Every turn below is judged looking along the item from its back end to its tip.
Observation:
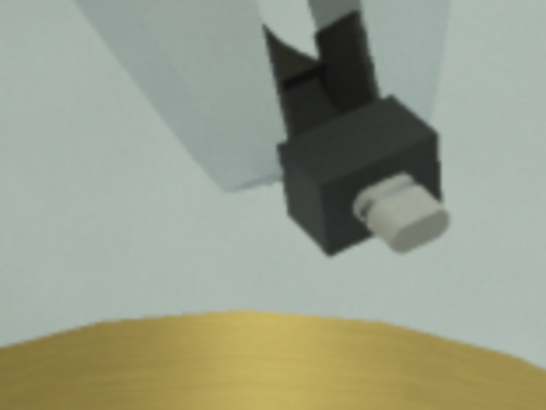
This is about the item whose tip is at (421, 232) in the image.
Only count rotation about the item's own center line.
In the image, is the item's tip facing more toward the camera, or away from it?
Toward

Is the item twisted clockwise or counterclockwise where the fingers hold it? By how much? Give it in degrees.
12° clockwise

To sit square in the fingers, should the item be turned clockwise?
No
